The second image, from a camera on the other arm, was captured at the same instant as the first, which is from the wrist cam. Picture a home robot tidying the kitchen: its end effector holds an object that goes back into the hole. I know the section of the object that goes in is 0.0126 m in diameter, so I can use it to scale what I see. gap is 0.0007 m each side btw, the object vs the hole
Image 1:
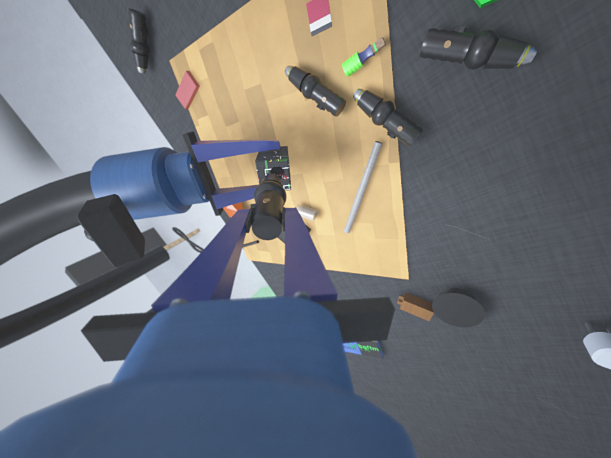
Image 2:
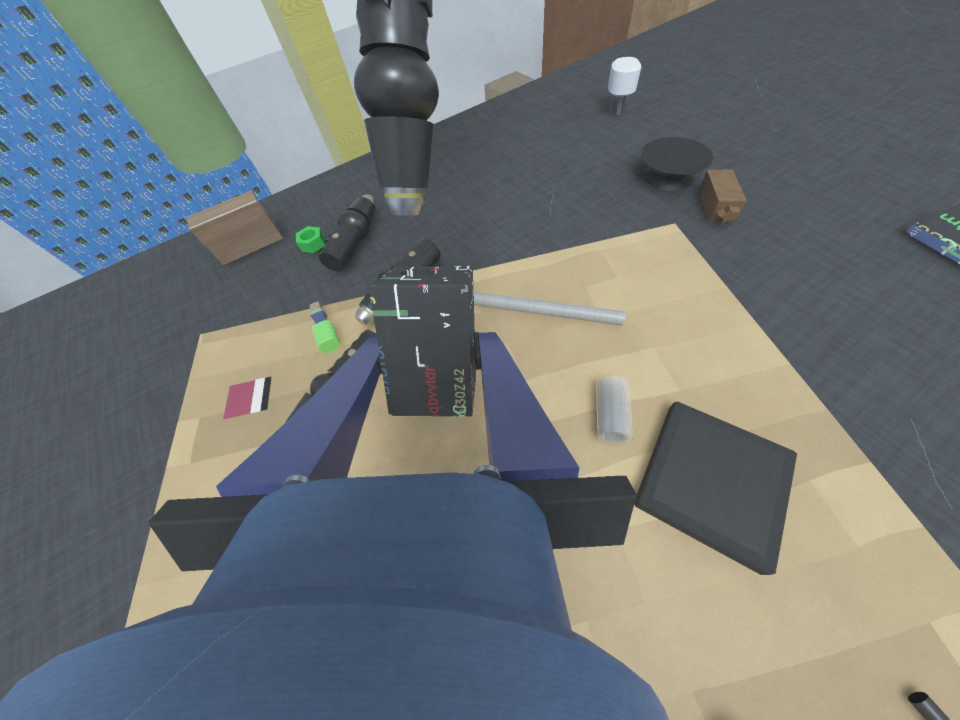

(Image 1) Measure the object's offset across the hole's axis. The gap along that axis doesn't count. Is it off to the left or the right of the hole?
left

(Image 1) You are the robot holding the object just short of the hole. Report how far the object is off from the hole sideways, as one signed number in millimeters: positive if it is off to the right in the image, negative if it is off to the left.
-4.0 mm

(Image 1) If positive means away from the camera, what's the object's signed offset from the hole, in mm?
-1.5 mm

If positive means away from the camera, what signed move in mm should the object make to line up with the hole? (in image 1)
+1.5 mm

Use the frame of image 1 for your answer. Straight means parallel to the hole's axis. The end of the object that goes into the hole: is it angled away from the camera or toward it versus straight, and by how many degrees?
Toward the camera, 2°
